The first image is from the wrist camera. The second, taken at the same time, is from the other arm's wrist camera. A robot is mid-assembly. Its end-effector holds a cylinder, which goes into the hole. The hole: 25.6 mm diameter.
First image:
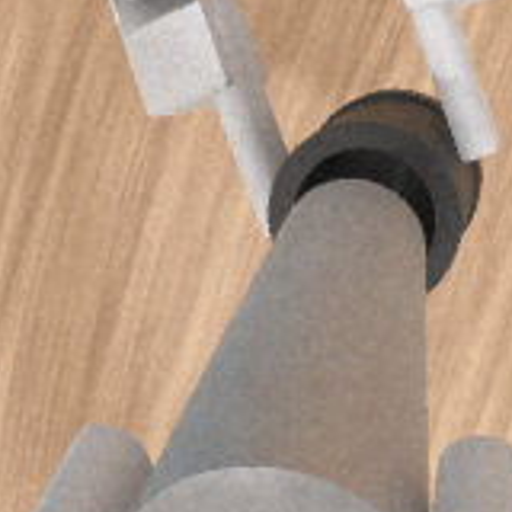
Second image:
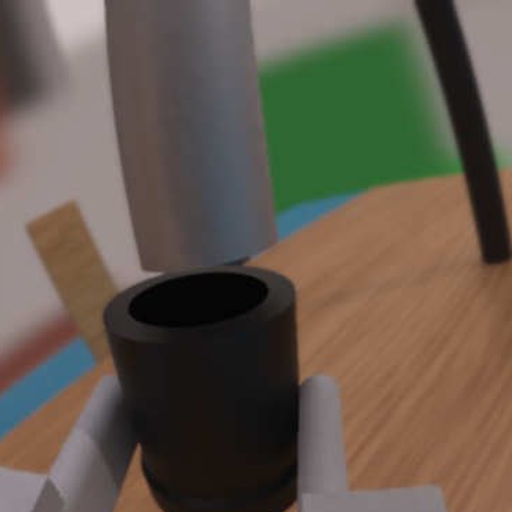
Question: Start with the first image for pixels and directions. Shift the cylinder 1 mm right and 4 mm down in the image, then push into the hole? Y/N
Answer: No. That move goes the wrong way. Tilt the cylinder's tail end 6 degrees left, pivoting on its leading end. Shift the cylinder 1 mm right and 4 mm up in the image. Then slide it straight in.
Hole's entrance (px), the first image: (363, 219)
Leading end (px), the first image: (351, 251)
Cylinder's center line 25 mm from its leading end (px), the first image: (339, 299)
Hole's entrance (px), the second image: (197, 295)
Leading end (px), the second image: (209, 251)
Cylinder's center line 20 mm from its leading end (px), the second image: (191, 139)
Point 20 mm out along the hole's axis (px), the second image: (185, 182)
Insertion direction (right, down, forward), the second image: [0.01, 0.89, 0.46]
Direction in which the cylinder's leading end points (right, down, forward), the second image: [0.10, 0.90, 0.41]
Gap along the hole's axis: 7 mm
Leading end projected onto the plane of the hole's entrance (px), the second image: (213, 288)
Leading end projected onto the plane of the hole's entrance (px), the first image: (358, 240)
